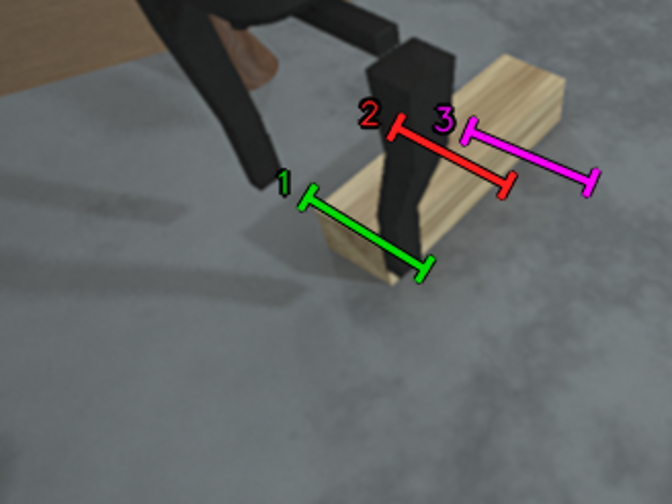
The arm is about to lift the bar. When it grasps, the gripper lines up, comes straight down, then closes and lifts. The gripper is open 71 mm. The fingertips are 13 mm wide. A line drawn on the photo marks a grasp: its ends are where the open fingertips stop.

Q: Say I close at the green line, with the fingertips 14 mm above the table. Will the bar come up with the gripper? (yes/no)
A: yes
